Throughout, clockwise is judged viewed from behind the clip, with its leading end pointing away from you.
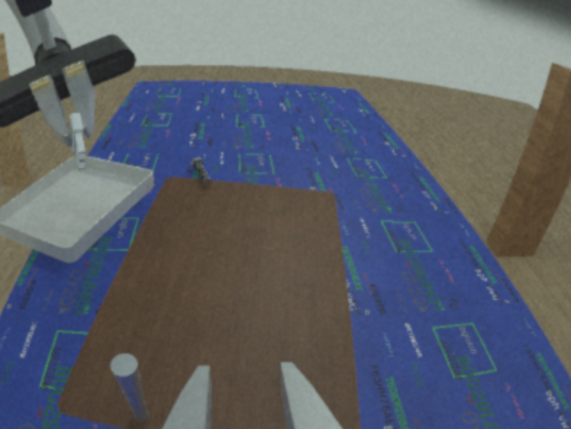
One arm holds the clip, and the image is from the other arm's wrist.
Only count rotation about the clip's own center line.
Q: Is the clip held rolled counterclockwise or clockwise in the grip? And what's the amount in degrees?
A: counterclockwise, 18 degrees
